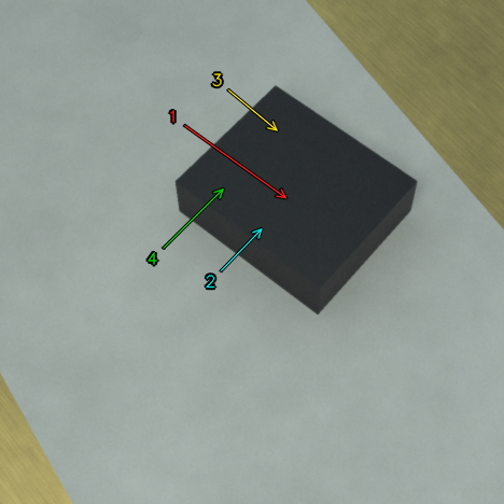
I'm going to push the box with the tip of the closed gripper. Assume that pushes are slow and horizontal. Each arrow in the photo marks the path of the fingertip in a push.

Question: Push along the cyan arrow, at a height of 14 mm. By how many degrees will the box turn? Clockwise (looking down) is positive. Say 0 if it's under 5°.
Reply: 0
